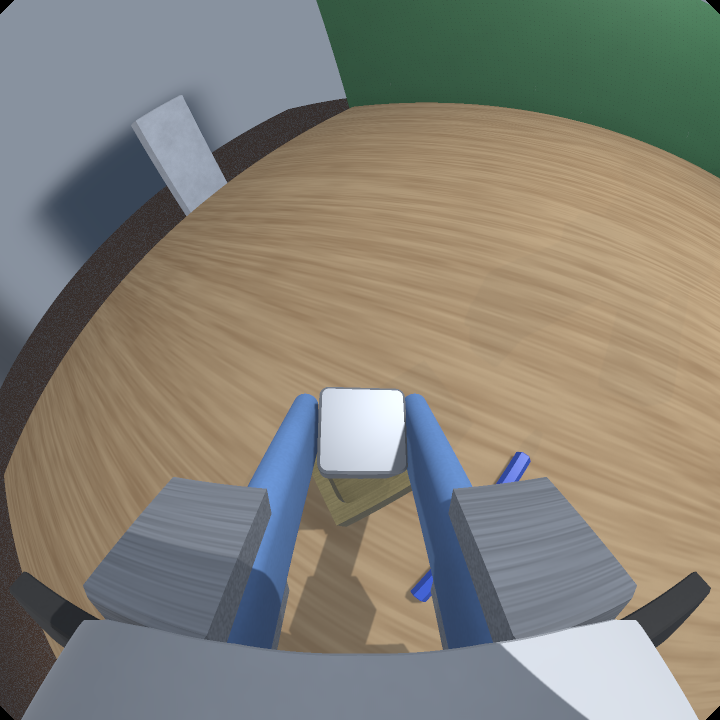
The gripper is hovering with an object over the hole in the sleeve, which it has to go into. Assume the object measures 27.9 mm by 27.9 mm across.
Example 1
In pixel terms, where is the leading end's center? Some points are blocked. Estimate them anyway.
[356, 442]

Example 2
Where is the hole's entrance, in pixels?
[358, 458]

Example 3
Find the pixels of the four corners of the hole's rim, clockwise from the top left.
[312, 446], [372, 412], [408, 470], [342, 507]

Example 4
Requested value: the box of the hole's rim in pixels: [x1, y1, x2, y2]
[312, 412, 408, 507]

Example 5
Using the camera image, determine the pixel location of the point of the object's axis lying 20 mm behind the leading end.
[361, 432]

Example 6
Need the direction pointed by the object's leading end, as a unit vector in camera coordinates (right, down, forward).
[-0.10, 0.43, 0.90]

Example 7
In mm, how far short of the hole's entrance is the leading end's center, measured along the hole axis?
25.3 mm

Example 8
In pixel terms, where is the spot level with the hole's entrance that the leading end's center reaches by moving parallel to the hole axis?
[369, 458]

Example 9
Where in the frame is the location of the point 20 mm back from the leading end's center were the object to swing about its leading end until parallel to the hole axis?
[342, 424]

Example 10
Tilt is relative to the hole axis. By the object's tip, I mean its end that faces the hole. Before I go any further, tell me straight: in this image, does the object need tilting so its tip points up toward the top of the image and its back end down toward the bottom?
No

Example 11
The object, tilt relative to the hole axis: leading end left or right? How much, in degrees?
Left, 18 deg

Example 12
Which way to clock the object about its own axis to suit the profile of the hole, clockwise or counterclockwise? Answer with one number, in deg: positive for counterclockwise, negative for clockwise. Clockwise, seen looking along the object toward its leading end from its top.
+28

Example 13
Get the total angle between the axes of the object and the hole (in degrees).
20 deg
